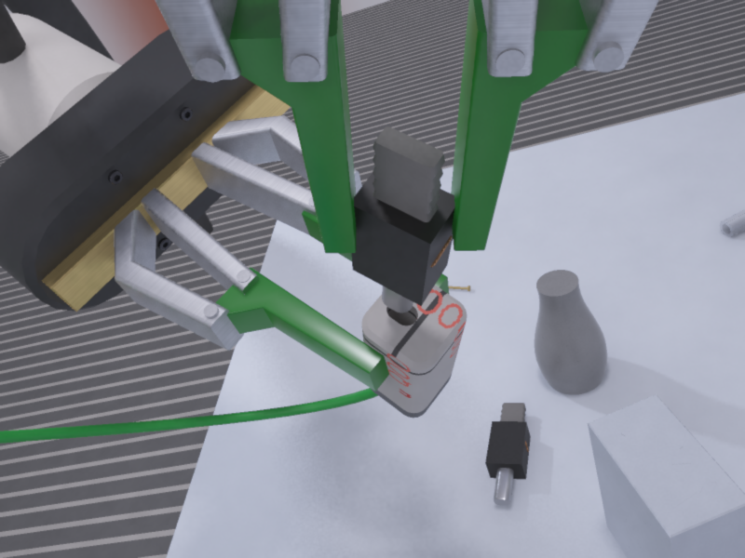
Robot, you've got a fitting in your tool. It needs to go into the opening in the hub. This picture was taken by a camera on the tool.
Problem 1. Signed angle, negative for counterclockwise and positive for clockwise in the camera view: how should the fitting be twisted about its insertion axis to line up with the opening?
7.0°

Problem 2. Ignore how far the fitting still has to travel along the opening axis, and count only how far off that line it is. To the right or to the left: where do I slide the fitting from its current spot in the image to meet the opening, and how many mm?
To the right, 1.5 mm

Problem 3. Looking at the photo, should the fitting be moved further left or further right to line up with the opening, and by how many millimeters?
Further right, 1.5 mm

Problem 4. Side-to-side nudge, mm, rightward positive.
1.5 mm

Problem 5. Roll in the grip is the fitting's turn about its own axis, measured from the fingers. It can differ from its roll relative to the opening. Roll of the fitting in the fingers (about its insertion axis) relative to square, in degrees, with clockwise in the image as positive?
31.1°

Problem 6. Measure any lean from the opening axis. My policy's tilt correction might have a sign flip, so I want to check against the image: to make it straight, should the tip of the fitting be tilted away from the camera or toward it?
The tip should be tilted away from the camera.

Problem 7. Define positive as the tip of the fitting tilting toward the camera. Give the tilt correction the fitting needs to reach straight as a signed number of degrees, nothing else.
-3.1
